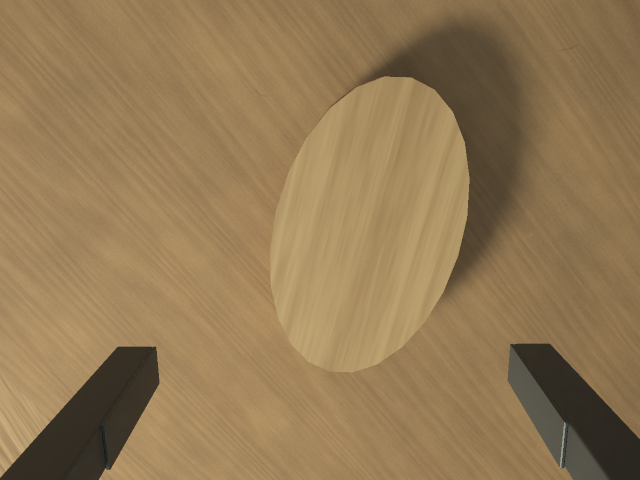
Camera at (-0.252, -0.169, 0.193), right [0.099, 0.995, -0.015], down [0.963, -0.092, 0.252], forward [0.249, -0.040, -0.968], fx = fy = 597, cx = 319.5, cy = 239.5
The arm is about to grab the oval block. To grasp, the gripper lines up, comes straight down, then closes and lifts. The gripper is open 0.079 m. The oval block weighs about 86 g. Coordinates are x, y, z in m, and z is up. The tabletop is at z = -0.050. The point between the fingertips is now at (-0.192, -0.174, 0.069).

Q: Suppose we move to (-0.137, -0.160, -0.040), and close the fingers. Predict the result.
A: A finger catches its edge, and pushes it aside.

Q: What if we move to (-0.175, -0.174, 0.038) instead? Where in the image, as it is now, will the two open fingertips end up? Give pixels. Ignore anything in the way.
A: (198, 367) and (477, 366)

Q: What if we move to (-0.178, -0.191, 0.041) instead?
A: (134, 367) and (418, 366)
